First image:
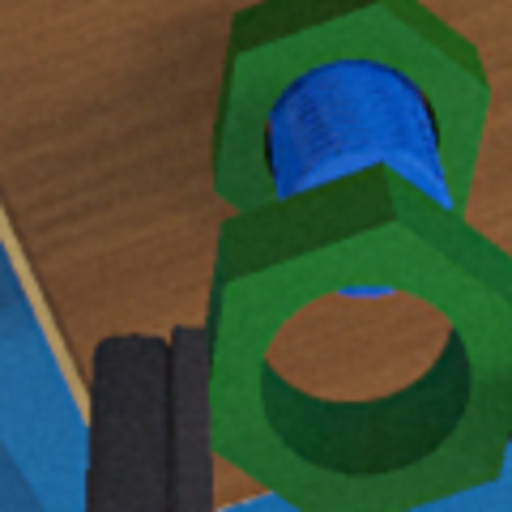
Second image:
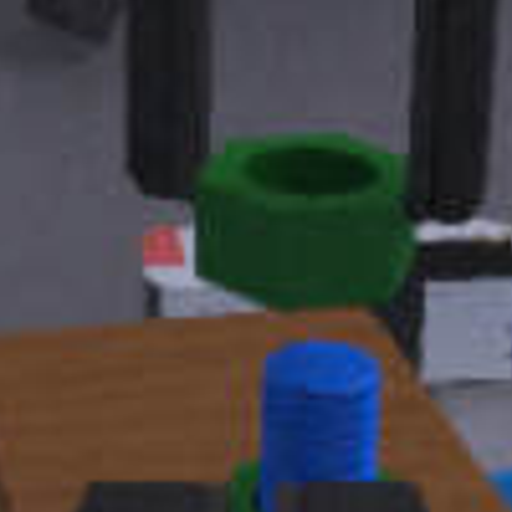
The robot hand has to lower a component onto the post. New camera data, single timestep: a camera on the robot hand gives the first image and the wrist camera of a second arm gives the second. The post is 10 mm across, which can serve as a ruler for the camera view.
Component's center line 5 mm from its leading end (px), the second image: [308, 211]
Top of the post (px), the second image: [321, 364]
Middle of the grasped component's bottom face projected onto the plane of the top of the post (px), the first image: [341, 245]
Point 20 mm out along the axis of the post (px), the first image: [397, 382]
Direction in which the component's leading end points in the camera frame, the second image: [-0.04, 0.88, 0.47]
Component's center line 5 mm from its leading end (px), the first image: [360, 353]
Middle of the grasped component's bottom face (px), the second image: [305, 269]
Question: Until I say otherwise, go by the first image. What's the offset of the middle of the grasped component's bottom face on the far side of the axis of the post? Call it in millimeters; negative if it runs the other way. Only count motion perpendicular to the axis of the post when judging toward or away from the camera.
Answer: +1.1
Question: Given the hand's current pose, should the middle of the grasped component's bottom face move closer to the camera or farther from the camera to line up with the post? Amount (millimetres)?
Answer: Closer, 1.1 mm
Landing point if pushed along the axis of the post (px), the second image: [302, 370]
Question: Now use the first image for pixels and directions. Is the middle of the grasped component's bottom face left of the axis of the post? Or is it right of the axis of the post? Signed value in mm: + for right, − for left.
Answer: -1.7
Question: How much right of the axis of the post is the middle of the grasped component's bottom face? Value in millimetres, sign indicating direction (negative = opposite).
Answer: -1.7
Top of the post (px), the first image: [367, 224]
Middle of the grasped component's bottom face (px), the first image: [352, 312]
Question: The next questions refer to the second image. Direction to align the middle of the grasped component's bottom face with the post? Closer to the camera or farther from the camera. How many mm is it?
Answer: Farther, 1.2 mm
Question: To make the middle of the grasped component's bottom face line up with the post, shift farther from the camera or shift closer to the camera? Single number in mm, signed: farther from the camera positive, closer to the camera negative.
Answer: +1.2
